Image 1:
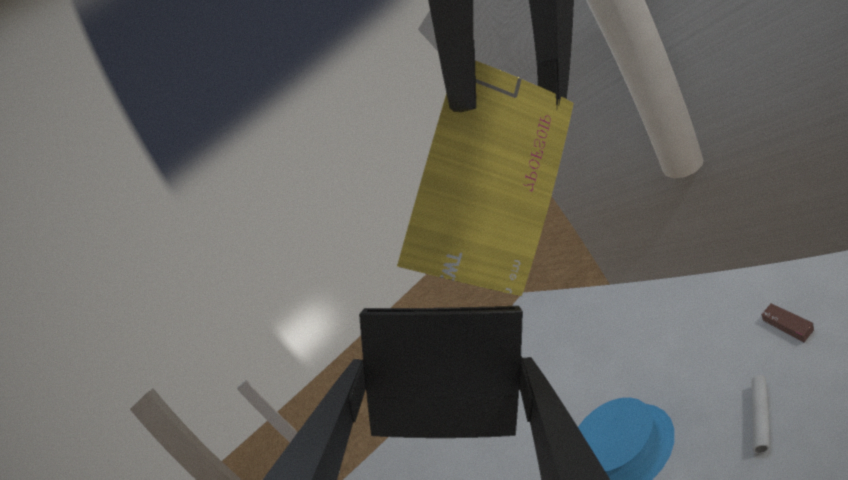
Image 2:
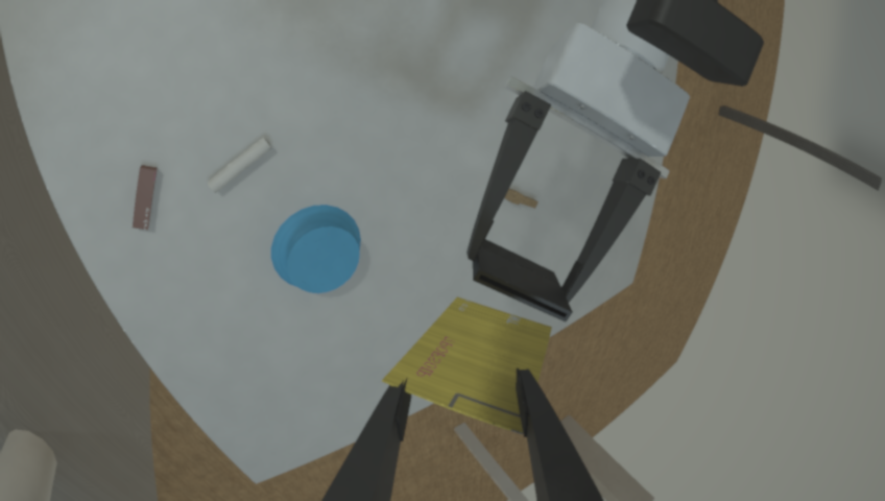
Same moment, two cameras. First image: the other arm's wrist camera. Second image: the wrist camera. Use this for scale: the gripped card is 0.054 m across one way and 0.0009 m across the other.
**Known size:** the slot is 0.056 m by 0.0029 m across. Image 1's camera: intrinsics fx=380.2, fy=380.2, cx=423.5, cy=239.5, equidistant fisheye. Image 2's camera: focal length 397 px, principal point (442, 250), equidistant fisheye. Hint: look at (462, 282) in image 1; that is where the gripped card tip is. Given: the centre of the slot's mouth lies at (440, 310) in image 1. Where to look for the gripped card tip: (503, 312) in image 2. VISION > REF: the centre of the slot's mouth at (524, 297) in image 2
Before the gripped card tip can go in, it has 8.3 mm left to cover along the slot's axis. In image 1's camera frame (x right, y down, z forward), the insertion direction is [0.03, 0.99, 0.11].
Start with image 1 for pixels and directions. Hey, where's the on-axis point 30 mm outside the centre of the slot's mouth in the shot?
(438, 230)
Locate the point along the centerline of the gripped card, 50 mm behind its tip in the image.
(497, 160)
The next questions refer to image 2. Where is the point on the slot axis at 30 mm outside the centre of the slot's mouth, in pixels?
(532, 326)
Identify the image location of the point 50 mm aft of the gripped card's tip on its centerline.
(478, 358)
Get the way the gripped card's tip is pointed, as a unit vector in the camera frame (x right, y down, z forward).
[0.35, -0.26, 0.90]
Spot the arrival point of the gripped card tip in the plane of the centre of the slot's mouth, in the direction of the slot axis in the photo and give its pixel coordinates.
(502, 304)
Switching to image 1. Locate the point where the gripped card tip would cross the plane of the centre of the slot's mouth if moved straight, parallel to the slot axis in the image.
(463, 302)
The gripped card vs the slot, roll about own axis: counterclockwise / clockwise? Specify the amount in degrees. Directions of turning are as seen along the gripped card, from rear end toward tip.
Counterclockwise, 15°
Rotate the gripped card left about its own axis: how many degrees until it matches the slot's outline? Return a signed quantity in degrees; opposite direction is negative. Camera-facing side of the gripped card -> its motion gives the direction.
15
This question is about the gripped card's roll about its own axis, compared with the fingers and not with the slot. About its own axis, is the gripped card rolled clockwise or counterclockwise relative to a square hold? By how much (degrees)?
Clockwise, 15°
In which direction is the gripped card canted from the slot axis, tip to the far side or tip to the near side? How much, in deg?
Near side, 3°
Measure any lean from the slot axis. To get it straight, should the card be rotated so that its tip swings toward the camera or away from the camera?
Away from the camera
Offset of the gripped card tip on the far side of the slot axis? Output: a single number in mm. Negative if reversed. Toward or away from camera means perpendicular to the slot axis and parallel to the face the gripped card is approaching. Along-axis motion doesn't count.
9.5
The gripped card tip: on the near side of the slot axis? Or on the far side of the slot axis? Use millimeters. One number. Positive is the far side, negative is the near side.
9.5
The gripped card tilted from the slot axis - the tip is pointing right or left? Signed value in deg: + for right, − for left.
-18
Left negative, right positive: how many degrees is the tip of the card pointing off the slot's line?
-18°
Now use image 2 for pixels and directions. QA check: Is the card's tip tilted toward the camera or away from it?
The tip is tilted 9° away from the camera.
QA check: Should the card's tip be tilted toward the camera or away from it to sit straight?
The tip should be tilted 9° toward the camera.
